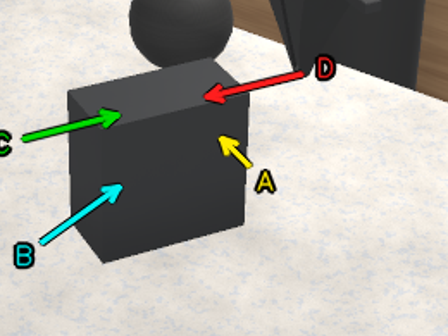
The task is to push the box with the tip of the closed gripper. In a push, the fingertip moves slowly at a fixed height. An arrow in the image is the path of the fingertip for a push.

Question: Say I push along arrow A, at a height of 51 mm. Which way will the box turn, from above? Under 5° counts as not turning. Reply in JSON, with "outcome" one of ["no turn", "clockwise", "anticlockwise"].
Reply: {"outcome": "anticlockwise"}
